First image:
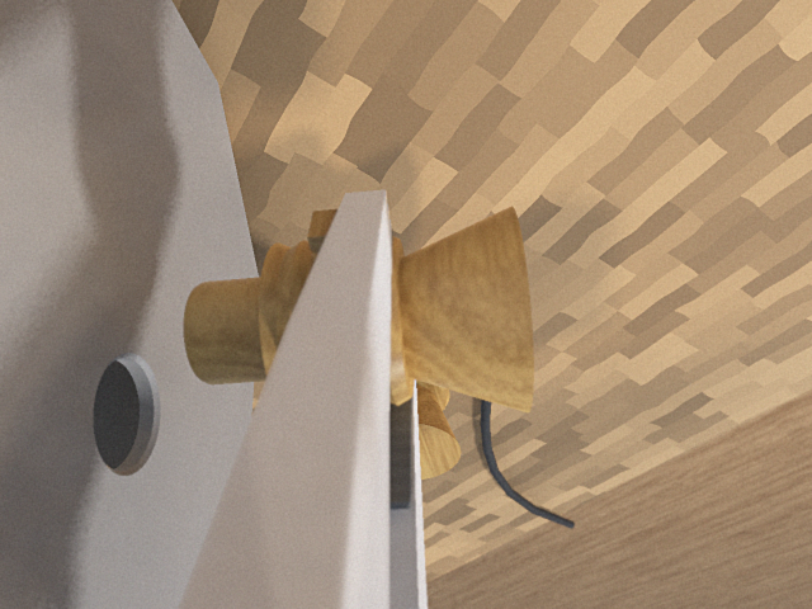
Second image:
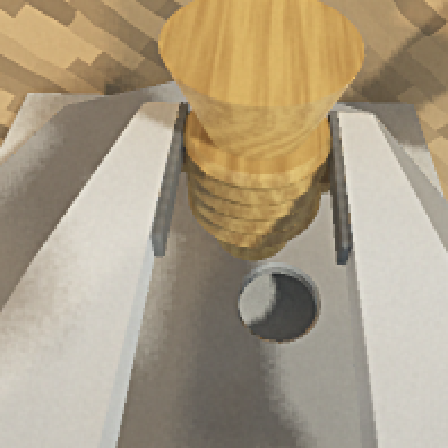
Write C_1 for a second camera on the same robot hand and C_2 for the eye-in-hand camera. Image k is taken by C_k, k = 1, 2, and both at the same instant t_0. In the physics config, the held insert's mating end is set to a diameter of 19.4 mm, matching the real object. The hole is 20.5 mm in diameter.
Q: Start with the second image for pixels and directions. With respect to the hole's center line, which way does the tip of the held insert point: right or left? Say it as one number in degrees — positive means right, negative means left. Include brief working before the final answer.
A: Tip at (252, 229)
50 mm back along its center line: (261, 75)
If it were straight, that would be at (261, 77)
The difference has a component of 0.7 px left
At about 5.24 px/mm, that's 0.7 / 5.24 = 0.1 mm
Its rear end leans asin(0.1 / 50) = 0° that way
Answer: 0
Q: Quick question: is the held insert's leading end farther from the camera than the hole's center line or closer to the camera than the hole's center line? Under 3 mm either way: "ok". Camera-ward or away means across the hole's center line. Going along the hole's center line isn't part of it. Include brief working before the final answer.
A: The second image: tip at (252, 229), hole at (278, 300)
The first image: tip at (205, 333), hole at (130, 413)
Let g be the gap along the axis, d the offset away from the second image's camera, and s the offset to the right in the second image
s ≈ -8.3 mm
In the second image it looks 16.1 mm out along the axis: 0.46 g + 0.88 d + 0.06 s = 16.1
In the first image it looks 12.7 mm out along the axis: 0.86 g + 0.33 d + 0.38 s = 12.7
Solving: g = 14.0 mm, d = 11.5 mm
Answer: Farther
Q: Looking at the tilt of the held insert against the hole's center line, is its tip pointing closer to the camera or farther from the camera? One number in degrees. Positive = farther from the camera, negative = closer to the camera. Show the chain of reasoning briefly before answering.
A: If it were straight, the held insert would be seen about 35° from end-on
It's seen about 35° from end-on
Its rear end leans 35 - 35 = 0°
Answer: 0
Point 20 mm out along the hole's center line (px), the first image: (235, 407)
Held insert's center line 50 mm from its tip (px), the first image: (472, 312)
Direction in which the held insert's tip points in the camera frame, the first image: [-0.99, 0.08, 0.08]
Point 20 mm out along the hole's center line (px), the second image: (284, 258)
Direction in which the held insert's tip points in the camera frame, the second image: [-0.06, 0.73, 0.68]
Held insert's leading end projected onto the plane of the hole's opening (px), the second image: (251, 258)
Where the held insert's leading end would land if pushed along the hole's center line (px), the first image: (135, 338)
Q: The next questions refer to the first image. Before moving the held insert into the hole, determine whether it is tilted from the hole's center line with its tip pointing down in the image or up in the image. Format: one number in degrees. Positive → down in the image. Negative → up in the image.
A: +1
